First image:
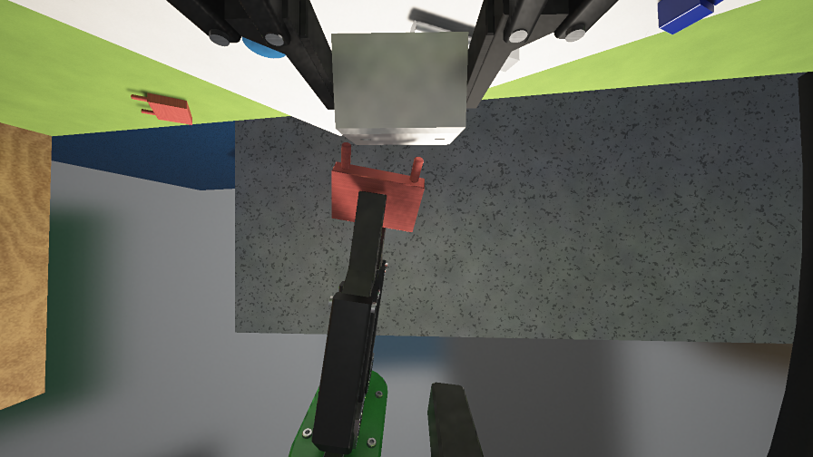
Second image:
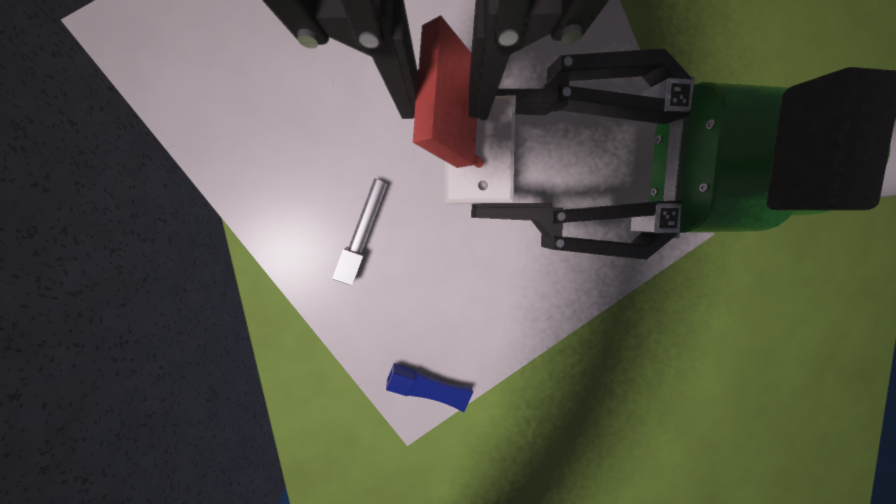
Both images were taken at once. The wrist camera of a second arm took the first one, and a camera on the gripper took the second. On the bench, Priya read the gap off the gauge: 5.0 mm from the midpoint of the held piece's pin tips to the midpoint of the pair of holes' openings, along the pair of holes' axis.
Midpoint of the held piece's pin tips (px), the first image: (383,151)
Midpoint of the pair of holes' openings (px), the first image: (402,139)
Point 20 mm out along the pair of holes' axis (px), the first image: (402,185)
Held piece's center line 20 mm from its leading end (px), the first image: (378,188)
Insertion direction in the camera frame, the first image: [0.00, -0.99, -0.16]
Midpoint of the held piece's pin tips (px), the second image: (482,129)
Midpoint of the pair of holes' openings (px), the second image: (483,150)
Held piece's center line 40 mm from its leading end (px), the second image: (429,81)
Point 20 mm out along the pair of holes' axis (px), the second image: (486,141)
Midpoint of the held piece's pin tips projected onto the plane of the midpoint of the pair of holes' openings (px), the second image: (481,132)
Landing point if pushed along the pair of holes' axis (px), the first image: (383,139)

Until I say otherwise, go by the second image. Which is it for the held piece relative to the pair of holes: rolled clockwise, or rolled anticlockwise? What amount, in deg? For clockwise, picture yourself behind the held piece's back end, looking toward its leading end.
Clockwise, 0.7 degrees

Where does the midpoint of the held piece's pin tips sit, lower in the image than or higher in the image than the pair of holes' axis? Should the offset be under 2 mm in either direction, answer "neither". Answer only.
Higher

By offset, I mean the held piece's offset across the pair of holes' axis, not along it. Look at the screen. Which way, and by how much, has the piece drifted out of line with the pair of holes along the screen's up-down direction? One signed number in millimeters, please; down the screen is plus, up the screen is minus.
-9 mm

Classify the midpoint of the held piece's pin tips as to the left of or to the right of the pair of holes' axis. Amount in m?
Left, 0.001 m

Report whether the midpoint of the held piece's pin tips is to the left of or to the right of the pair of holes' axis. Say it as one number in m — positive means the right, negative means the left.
-0.001

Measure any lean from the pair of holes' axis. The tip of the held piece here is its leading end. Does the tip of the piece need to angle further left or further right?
Further left

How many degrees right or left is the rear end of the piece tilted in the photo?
32.3° left.

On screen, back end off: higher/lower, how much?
Higher, 11.1°

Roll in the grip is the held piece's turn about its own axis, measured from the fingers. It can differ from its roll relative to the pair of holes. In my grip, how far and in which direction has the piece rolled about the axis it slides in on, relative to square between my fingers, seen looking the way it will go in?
4.8° clockwise

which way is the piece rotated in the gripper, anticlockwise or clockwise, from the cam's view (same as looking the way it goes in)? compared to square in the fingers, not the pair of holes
clockwise

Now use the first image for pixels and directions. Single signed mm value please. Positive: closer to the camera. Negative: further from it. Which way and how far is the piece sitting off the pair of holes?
-1

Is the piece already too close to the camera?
No

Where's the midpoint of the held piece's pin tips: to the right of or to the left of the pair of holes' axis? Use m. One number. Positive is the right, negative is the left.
-0.009

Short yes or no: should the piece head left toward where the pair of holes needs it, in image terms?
No
